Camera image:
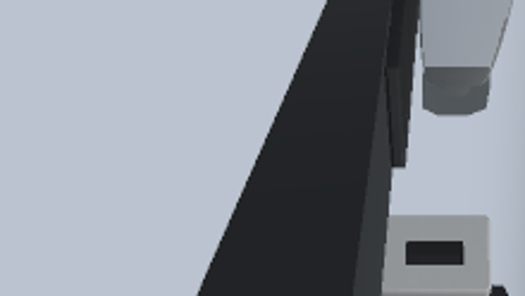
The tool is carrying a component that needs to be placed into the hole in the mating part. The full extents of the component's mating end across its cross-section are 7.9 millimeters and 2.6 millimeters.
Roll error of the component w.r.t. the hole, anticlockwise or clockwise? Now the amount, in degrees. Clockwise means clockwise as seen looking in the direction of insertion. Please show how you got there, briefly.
Across its tip, its midline runs from (436, 110) to (468, 110)
Matched to the hole, that would run from (436, 110) to (468, 110)
So it's rolled about 0°
=> 0°
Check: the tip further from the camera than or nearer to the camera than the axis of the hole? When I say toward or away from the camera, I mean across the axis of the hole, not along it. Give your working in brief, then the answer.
Tip at (452, 110), hole at (434, 252)
Gap along the axis ≈ 53.4 mm
Pushed straight in, it lands at (437, 236)
Its miss has a component of 16.4 px further from the camera
Scale that way ≈ 6.23 px/mm
Offset = 16.4 / 6.23 = 2.6 mm
=> Further
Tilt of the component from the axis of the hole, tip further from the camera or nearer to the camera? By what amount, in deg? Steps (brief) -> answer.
If it were straight, the component would be seen about 22° from end-on
It's seen about 22° from end-on
Its tail end leans 22 - 22 = 0°
=> 0°
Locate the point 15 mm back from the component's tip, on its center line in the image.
(458, 62)
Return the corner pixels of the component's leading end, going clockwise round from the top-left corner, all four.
(436, 105), (468, 105), (468, 115), (436, 115)
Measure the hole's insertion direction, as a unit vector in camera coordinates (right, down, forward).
[-0.08, 0.47, 0.88]
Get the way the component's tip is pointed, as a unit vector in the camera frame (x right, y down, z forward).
[-0.08, 0.47, 0.88]
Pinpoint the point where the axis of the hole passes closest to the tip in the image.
(449, 129)
